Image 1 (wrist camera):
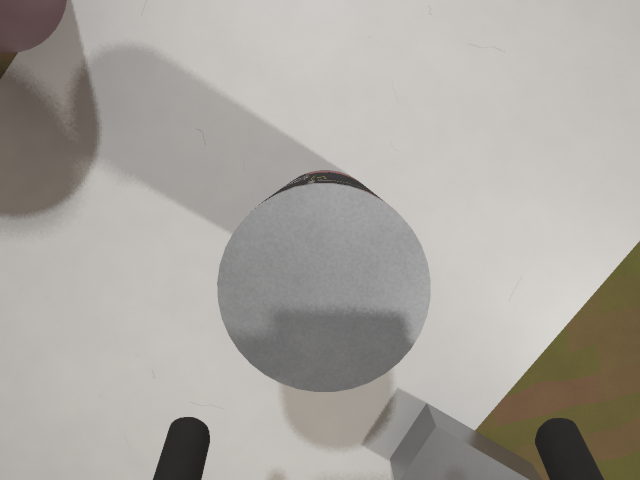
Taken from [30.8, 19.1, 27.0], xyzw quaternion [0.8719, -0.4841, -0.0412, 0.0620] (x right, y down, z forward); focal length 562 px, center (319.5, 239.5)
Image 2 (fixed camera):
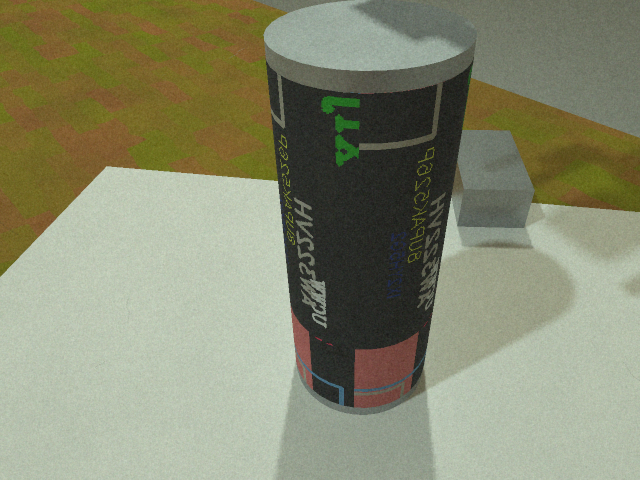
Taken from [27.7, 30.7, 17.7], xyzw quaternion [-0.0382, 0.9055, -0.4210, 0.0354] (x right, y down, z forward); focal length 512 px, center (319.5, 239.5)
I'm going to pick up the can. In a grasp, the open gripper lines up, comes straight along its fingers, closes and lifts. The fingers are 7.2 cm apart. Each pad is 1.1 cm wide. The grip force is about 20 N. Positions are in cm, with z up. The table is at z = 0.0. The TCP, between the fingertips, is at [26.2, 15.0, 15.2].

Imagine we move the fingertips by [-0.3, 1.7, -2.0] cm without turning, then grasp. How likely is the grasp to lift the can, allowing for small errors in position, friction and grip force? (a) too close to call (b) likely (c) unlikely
c

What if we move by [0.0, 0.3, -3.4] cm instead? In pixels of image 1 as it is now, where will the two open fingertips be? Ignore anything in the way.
[225, 366] and [480, 367]

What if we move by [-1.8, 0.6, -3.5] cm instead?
[187, 411] and [437, 411]
